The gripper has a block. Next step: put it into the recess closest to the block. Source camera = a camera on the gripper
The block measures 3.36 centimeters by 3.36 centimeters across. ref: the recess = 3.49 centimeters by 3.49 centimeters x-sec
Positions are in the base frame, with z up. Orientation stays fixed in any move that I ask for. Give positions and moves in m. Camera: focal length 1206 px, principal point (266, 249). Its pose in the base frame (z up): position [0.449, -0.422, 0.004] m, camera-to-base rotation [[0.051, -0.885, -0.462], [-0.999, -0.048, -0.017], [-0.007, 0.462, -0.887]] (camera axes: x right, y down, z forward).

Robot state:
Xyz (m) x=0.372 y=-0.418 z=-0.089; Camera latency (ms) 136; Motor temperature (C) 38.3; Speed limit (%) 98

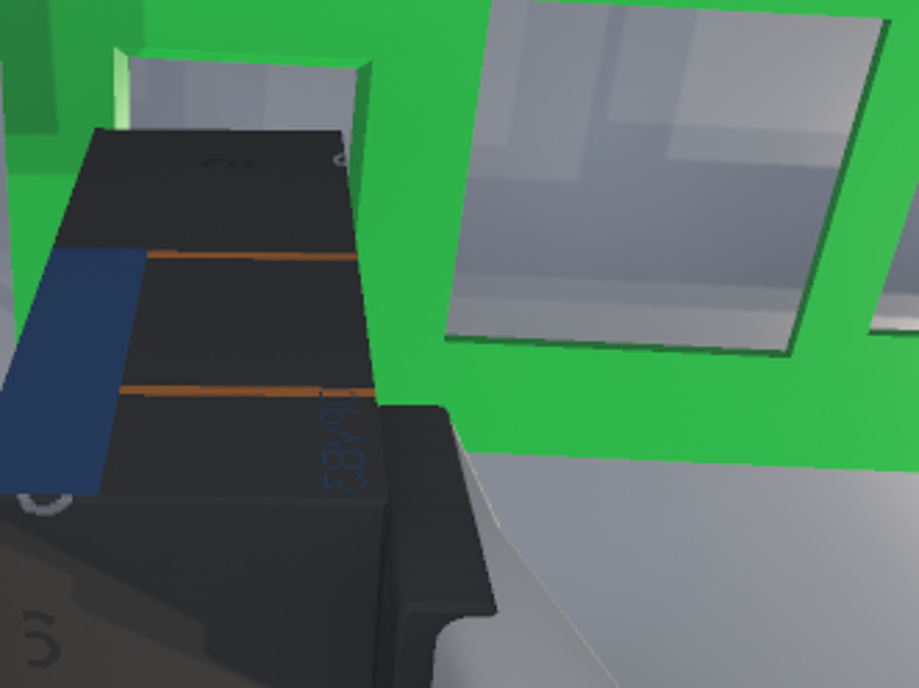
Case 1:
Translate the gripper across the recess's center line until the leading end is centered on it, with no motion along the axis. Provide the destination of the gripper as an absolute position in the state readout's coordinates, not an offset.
x=0.373 y=-0.420 z=-0.089
